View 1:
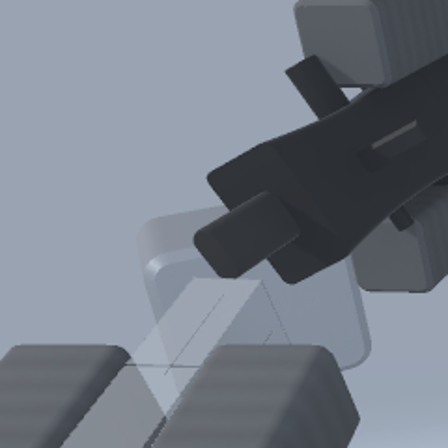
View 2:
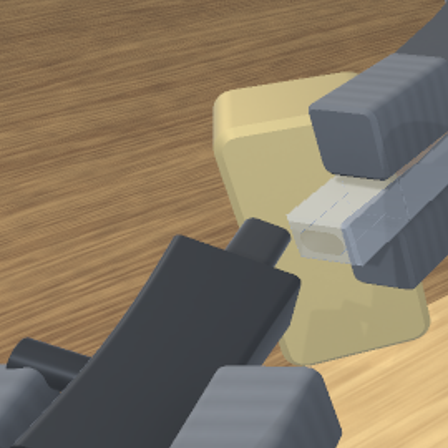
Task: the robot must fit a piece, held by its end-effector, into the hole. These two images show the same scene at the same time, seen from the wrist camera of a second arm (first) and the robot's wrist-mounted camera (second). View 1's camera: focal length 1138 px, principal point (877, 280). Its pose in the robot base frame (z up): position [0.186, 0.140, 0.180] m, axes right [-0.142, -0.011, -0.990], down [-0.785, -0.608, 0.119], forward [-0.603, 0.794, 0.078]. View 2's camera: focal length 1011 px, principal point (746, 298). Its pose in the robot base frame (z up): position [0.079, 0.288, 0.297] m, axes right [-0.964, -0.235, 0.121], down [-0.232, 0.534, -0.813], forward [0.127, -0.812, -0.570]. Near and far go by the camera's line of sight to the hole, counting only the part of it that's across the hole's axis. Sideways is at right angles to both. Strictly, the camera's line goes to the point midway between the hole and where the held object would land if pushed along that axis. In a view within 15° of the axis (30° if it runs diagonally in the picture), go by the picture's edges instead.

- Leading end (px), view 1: (215, 255)
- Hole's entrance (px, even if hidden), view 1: (248, 313)
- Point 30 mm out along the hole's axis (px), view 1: (390, 110)
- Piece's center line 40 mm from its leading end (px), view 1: (438, 112)
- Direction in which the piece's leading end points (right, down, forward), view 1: [-0.09, 0.42, -0.90]
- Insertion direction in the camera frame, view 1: [-0.04, 0.64, -0.77]
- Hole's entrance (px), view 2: (322, 242)
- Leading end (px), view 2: (268, 230)
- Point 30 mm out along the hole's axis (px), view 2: (105, 434)
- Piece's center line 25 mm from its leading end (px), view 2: (152, 406)
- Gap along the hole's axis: 4 mm
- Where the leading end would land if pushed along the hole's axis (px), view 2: (292, 211)
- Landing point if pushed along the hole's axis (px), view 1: (190, 287)

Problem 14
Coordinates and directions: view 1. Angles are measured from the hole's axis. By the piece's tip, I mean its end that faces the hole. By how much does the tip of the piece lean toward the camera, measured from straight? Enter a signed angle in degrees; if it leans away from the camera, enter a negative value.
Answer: 9.1°

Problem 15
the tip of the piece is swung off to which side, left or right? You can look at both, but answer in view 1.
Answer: left

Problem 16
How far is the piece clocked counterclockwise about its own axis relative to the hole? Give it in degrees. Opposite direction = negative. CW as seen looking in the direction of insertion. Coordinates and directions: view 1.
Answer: -28.6

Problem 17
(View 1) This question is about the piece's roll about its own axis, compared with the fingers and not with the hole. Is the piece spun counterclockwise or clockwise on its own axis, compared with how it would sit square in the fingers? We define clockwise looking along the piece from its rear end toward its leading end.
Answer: Clockwise

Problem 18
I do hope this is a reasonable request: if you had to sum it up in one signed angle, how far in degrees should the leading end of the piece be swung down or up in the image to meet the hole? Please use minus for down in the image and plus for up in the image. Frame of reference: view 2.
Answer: -11.6°
